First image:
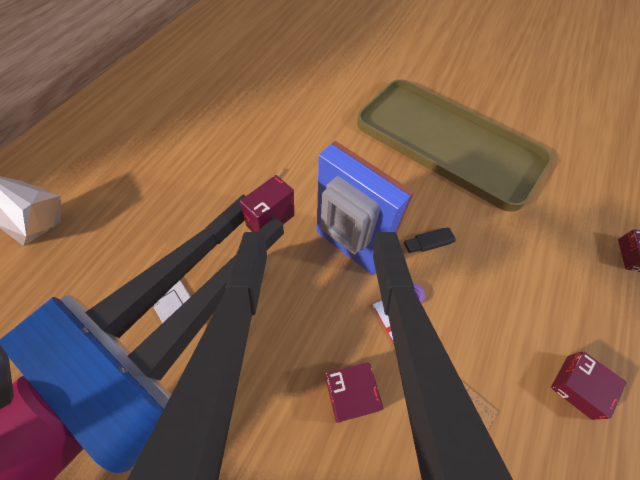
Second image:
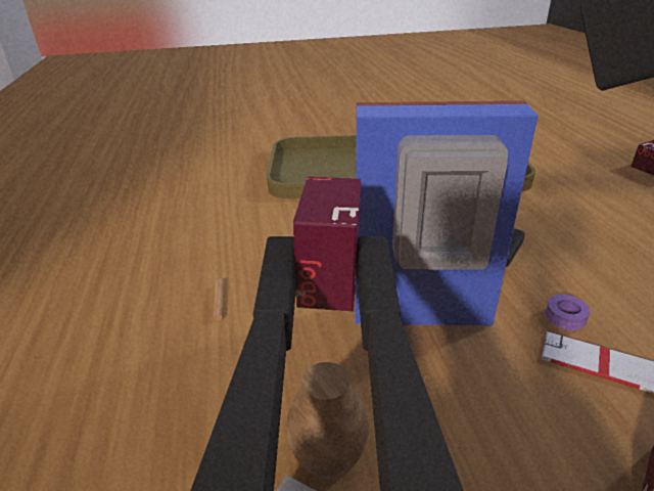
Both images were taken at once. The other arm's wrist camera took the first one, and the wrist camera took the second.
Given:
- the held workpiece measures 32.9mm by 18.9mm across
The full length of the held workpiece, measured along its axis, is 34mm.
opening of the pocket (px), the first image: (339, 225)
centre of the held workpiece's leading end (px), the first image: (286, 195)
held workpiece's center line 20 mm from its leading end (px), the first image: (265, 211)
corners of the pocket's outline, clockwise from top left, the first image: (330, 203), (353, 220), (348, 244), (328, 229)
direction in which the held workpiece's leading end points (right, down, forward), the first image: [0.70, -0.60, 0.38]
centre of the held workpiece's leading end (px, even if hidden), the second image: (334, 217)
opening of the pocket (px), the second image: (449, 217)
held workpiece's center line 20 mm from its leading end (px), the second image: (328, 246)
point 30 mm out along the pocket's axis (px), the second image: (464, 261)
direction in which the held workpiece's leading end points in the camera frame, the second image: [0.10, -0.53, 0.84]
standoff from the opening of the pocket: 1.00 cm
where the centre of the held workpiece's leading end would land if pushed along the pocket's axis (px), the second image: (334, 204)
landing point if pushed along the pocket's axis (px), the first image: (295, 187)

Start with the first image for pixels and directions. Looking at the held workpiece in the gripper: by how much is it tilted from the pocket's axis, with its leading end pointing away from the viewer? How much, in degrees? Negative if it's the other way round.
0

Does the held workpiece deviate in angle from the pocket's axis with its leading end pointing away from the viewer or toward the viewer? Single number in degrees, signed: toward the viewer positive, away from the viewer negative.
0

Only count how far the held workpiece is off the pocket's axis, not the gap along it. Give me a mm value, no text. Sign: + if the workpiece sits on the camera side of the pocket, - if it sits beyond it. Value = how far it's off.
-13.5

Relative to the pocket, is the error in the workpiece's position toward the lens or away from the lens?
Away from the lens

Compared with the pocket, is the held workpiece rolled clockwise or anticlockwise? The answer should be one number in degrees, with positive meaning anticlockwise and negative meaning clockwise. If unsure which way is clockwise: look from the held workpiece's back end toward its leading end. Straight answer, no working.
-1

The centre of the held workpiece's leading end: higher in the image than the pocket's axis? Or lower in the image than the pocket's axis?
higher

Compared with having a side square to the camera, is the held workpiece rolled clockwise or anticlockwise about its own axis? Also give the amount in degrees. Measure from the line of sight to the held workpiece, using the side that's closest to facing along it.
29 deg anticlockwise

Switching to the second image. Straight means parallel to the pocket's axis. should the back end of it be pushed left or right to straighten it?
right

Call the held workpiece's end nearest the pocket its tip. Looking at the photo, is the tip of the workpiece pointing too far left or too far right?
It's pointing too far right.

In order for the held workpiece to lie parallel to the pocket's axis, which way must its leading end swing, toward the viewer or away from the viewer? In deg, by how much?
1 deg toward
